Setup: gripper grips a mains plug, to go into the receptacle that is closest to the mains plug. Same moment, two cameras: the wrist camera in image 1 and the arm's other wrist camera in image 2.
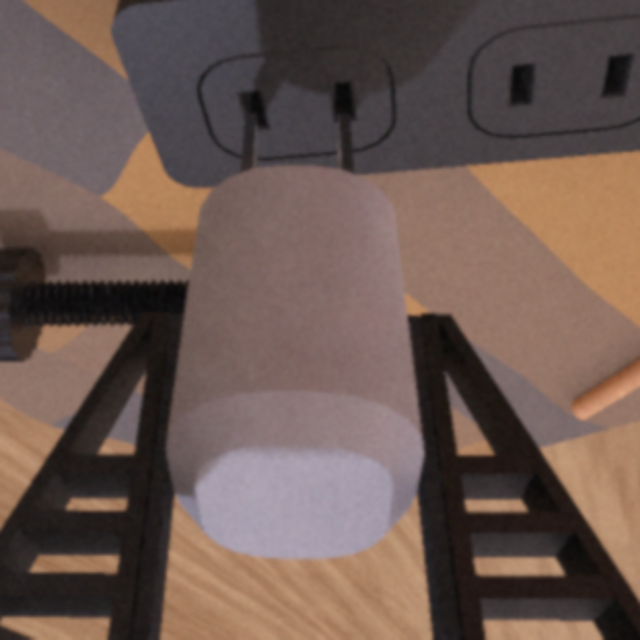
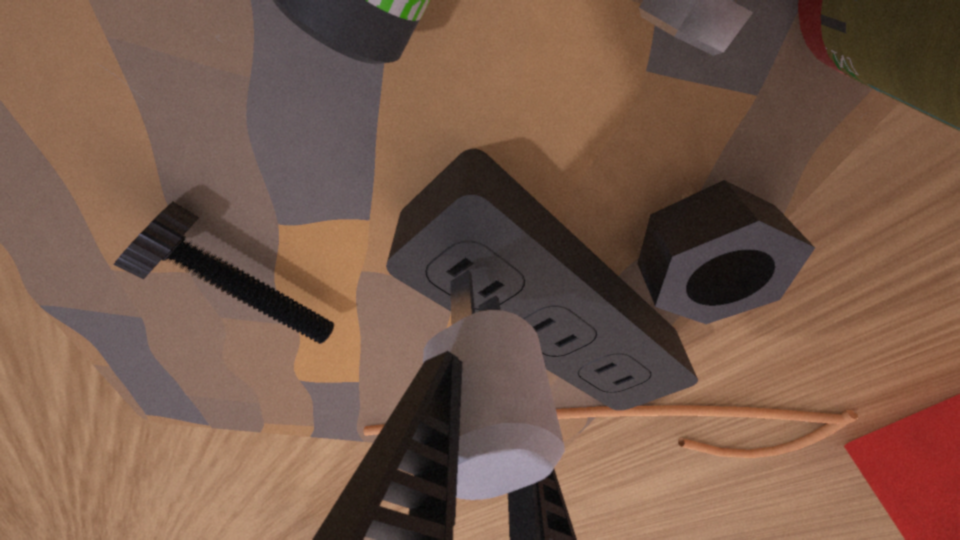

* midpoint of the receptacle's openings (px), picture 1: [298, 107]
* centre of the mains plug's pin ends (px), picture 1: [297, 128]
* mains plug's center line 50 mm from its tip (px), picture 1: [294, 507]
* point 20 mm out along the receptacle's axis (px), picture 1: [299, 224]
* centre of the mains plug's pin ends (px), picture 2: [475, 288]
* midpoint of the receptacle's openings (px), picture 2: [475, 278]
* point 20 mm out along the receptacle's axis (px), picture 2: [474, 335]
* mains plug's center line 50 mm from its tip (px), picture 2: [492, 476]
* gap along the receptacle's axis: 4.0 mm
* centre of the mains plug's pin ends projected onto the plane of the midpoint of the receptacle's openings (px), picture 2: [475, 278]
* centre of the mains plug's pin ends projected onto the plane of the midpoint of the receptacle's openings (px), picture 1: [297, 107]
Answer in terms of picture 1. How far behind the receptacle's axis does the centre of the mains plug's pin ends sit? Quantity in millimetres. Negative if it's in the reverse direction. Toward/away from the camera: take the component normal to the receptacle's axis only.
0.1
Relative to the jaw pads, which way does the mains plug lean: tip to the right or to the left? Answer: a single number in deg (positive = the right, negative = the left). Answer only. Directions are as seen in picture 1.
1
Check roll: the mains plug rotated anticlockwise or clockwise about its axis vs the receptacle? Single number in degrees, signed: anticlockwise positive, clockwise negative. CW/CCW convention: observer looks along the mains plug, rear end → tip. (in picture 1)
-8
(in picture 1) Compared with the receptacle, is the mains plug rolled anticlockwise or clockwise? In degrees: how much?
clockwise, 8°
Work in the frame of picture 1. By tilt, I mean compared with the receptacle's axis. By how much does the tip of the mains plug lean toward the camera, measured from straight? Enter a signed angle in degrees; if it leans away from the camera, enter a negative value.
-6°
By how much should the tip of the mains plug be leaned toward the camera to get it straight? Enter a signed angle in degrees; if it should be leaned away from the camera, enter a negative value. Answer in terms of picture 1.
6°
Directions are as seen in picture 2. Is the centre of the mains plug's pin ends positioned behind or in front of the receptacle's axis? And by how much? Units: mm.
0.0 mm
